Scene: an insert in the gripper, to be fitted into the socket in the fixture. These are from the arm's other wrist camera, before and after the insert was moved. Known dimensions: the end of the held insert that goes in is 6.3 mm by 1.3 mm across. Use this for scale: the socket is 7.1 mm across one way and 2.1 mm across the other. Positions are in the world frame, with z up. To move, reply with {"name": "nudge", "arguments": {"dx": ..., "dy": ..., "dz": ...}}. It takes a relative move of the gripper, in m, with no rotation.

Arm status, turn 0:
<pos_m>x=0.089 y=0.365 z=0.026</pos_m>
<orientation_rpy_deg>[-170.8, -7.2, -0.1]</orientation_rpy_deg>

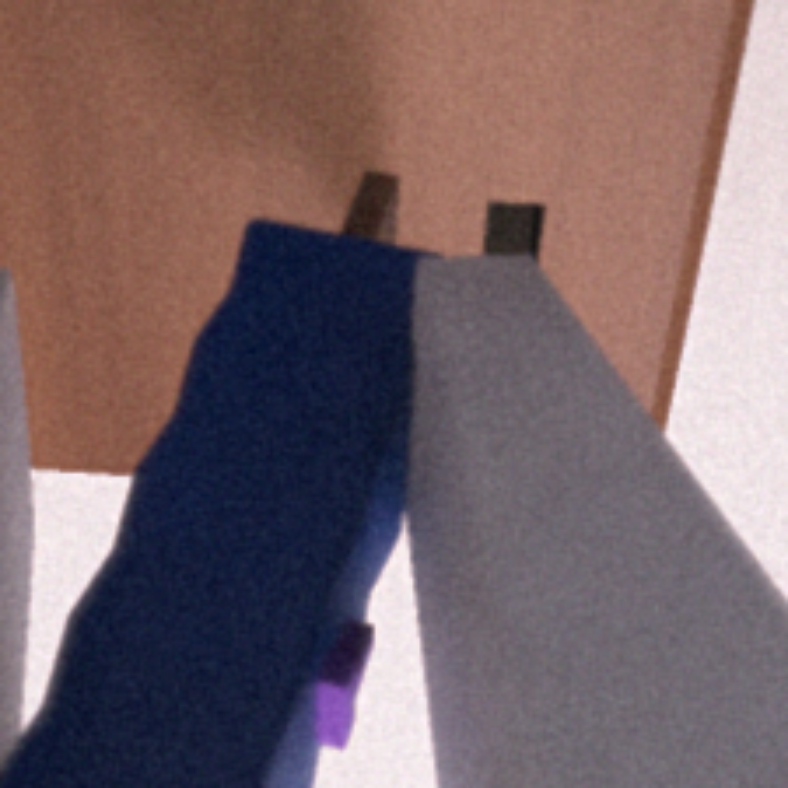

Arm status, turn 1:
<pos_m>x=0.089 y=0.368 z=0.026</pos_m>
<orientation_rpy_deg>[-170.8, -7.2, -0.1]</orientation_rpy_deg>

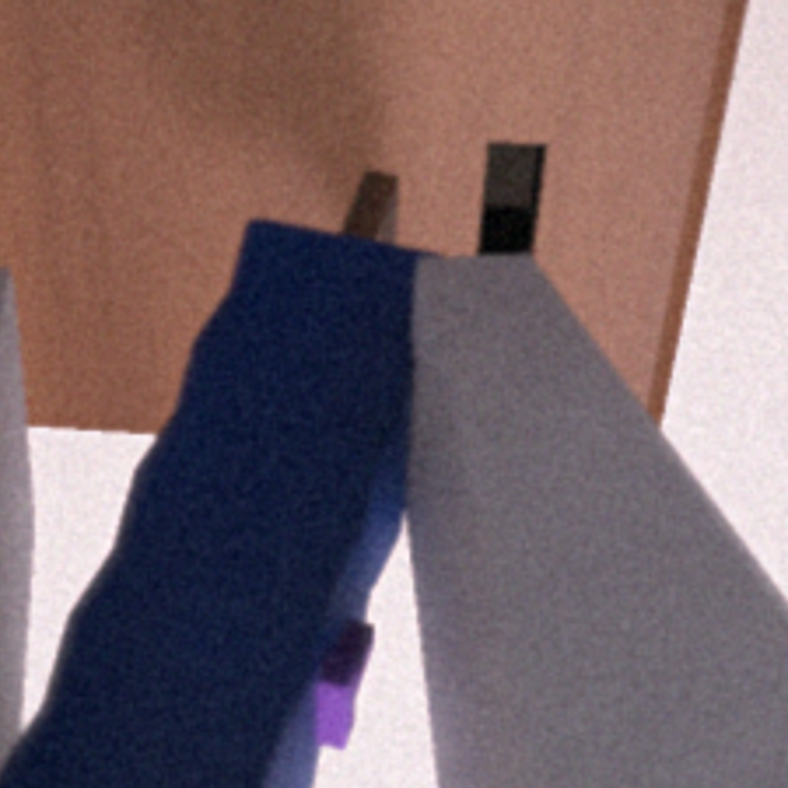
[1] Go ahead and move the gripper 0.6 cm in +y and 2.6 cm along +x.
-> {"name": "nudge", "arguments": {"dx": 0.026, "dy": 0.006, "dz": 0.000}}

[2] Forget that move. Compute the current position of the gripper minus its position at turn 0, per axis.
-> x=0.000 y=0.003 z=0.000
